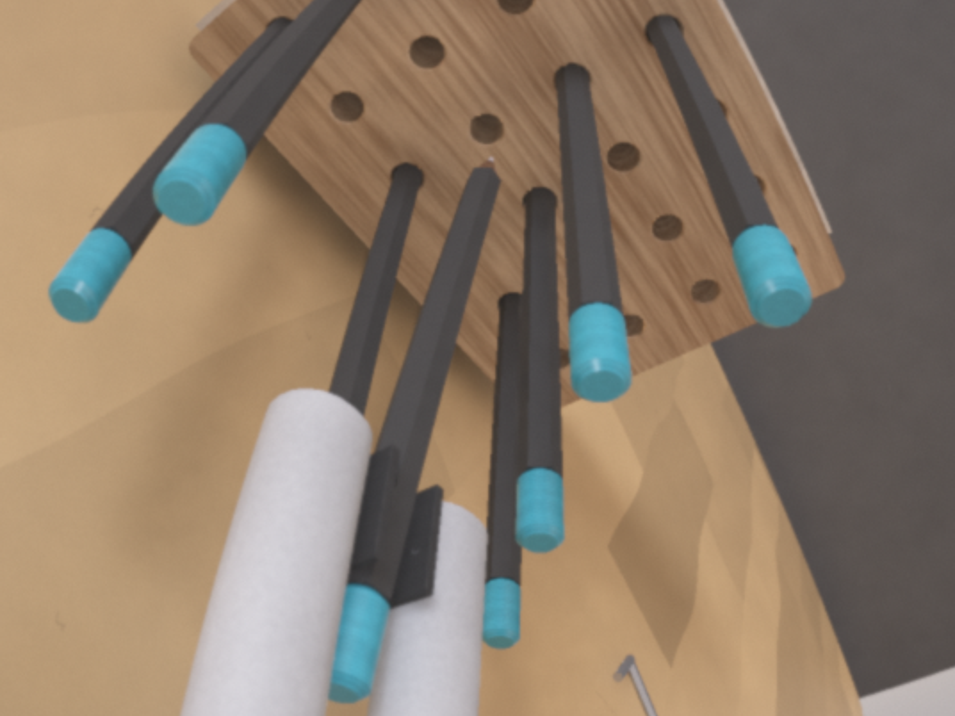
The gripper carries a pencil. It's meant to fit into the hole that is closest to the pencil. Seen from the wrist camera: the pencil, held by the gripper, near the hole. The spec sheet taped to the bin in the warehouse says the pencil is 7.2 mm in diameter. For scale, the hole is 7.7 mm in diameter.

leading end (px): [491, 158]
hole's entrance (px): [486, 129]
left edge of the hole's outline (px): [469, 128]
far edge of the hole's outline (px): [484, 144]
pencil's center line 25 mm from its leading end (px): [472, 214]
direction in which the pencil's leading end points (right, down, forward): [0.10, -0.72, 0.69]
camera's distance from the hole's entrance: 17.9 cm
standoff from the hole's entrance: 9.8 mm
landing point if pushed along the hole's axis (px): [493, 140]
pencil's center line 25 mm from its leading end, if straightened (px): [484, 217]

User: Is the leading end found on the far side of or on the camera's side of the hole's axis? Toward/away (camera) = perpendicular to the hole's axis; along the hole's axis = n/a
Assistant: far side

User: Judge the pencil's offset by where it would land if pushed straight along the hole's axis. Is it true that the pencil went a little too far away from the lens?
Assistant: Yes

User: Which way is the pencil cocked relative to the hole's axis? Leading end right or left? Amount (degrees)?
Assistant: 5° right

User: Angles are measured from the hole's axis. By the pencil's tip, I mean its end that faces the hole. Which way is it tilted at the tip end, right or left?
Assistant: right
